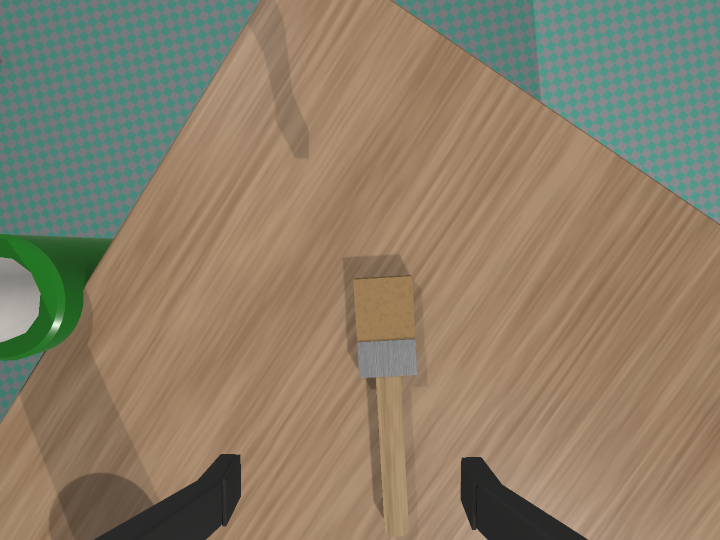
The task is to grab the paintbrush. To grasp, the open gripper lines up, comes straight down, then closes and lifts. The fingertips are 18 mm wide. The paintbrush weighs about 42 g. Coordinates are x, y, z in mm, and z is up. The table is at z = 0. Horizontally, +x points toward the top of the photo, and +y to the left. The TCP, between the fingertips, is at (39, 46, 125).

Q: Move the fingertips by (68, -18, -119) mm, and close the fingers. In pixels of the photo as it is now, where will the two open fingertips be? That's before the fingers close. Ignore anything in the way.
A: (318, 284) and (443, 285)

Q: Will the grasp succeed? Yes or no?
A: Yes
